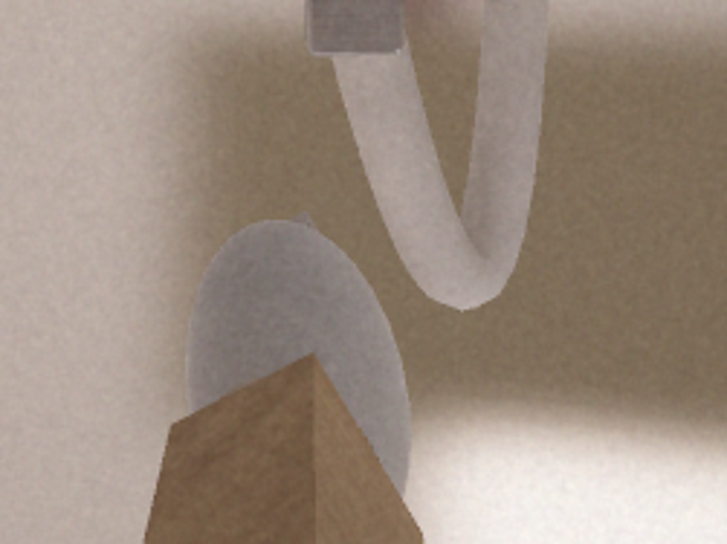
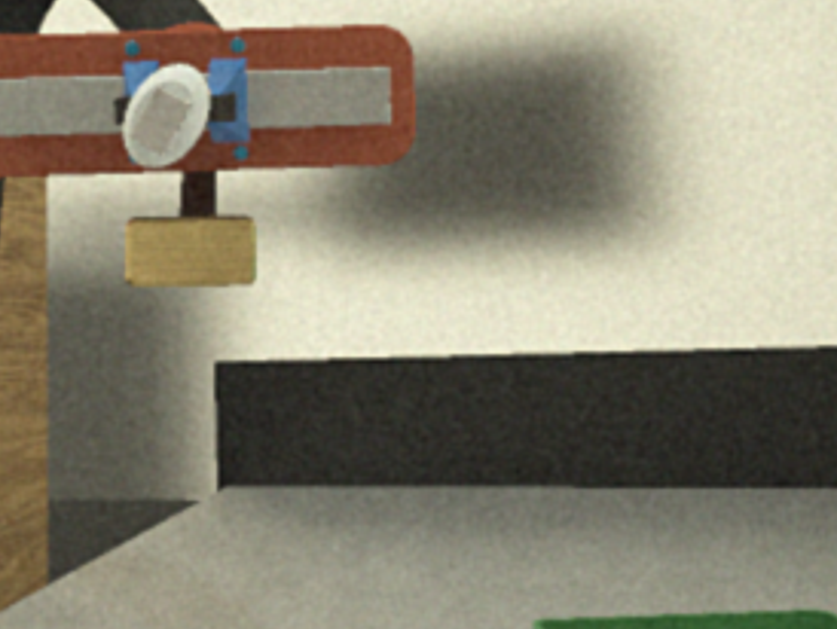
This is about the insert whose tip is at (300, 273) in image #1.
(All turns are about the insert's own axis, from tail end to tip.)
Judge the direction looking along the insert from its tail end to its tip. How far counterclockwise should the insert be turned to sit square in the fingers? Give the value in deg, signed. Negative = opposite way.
-30
